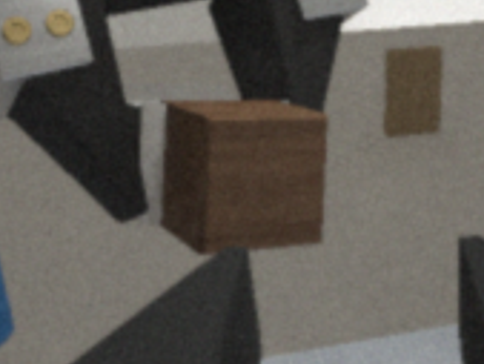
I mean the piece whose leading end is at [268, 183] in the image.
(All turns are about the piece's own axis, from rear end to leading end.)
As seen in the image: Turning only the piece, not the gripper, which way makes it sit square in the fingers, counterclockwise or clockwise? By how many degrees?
counterclockwise, 12°
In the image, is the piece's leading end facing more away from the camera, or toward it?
toward
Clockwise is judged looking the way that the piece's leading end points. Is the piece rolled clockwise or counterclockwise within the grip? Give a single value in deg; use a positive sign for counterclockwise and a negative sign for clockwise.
12
